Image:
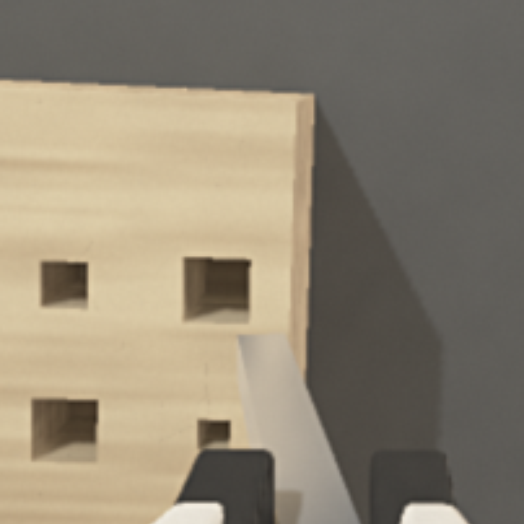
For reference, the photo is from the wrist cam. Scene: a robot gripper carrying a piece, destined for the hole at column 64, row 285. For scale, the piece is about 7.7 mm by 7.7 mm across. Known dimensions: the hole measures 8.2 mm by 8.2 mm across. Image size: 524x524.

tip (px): [261, 356]
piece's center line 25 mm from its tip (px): [274, 402]
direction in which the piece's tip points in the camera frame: [-0.21, -0.16, 0.97]
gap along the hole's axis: 9.5 mm
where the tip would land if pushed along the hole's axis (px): [266, 342]
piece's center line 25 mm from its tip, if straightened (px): [242, 401]

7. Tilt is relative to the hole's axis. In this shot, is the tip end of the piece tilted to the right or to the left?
It's tilted to the left.

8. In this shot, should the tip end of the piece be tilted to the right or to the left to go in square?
It should be tilted to the right.

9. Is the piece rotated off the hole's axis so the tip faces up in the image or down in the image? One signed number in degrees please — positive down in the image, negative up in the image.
-1

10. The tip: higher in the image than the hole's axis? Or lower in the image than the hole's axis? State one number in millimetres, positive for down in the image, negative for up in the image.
10.3

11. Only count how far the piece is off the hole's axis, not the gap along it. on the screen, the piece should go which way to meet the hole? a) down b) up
b
